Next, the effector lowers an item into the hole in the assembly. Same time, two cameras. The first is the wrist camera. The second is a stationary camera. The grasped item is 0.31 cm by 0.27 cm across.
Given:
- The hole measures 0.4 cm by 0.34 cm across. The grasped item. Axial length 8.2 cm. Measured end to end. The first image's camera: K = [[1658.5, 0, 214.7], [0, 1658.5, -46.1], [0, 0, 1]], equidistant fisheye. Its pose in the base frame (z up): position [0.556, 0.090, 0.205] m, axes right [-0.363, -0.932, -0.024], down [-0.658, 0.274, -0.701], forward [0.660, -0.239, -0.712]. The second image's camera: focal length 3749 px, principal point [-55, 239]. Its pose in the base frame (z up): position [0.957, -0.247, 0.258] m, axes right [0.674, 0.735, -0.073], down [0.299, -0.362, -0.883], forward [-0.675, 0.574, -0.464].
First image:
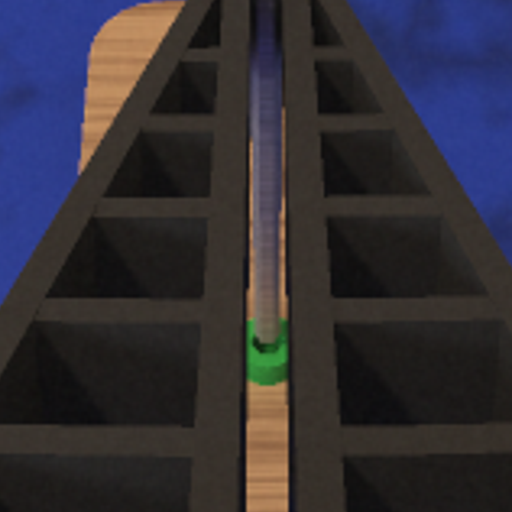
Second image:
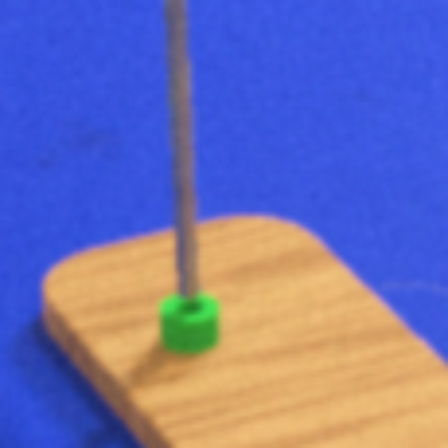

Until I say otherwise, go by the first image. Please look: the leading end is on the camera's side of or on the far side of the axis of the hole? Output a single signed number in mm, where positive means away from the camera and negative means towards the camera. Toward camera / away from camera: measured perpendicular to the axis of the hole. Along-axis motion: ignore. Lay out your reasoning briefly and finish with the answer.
The first image: leading end at [267, 334], hole at [267, 340]
The second image: leading end at [188, 295], hole at [189, 306]
Let g be the gap along the axis, d the offset away from the first image's camera, and s the offset to the right in the first image
s ≈ 0.0 mm
In the first image it looks 0.8 mm out along the axis: 0.52 g + 0.86 d = 0.8
In the second image it looks 1.5 mm out along the axis: 0.88 g - 0.45 d - 0.18 s = 1.5
Solving: g = 1.7 mm, d = -0.1 mm
So: -0.1
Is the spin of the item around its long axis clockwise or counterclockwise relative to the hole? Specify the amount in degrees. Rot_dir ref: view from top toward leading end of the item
Hard to tell from this view: probably between 7° clockwise and 29° counterclockwise. A closer look or another angle would help.
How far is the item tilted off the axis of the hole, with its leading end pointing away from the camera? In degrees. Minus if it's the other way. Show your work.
If it were straight, the item would be seen about 31° from end-on
It's seen about 31° from end-on
Its top leans 31 - 31 = 0°
So: 0
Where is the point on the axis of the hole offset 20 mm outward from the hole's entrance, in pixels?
[267, 251]
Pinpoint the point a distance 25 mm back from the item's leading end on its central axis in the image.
[267, 219]
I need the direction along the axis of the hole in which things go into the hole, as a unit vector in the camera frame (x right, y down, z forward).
[0.02, 0.70, 0.71]
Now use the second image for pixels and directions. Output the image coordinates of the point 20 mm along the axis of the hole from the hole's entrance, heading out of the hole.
[182, 166]
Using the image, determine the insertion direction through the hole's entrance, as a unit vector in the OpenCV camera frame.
[0.07, 0.88, 0.46]
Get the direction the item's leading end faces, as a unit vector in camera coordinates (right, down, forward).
[0.07, 0.88, 0.46]
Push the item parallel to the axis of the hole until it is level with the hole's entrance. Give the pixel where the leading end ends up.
[189, 306]
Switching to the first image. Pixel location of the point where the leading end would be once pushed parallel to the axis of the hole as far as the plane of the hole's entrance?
[267, 341]
